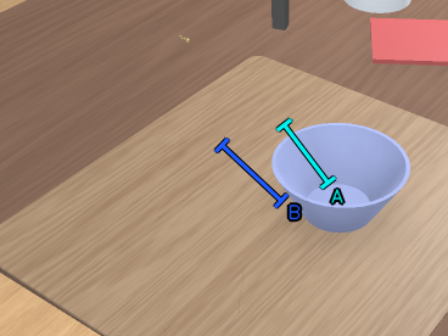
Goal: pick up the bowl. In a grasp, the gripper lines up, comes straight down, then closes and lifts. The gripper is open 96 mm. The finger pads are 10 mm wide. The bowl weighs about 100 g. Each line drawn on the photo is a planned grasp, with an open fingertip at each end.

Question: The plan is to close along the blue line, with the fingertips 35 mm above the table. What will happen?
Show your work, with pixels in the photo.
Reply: Open fingertips: [222, 145] and [281, 200]
Way in: a finger hits the bowl at [281, 185].
Answer: A finger hits the bowl on the way in.
